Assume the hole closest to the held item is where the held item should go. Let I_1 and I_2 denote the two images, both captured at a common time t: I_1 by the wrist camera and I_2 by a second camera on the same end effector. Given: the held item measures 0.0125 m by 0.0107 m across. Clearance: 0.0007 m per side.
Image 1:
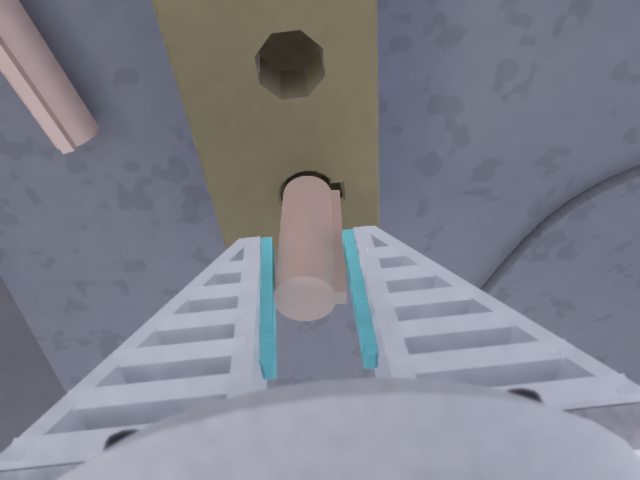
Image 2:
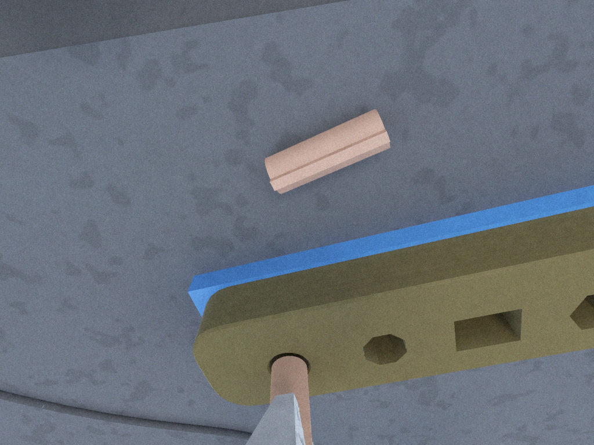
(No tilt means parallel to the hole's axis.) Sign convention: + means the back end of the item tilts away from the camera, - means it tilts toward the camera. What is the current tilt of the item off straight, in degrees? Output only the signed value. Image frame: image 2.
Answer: -5

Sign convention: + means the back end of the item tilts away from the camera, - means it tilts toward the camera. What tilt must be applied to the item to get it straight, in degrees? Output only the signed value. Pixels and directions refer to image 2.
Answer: +5

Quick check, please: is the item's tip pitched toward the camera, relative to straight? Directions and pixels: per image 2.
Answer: No

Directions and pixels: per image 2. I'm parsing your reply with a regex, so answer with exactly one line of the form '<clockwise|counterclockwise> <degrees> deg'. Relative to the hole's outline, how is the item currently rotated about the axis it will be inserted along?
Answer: clockwise 2 deg
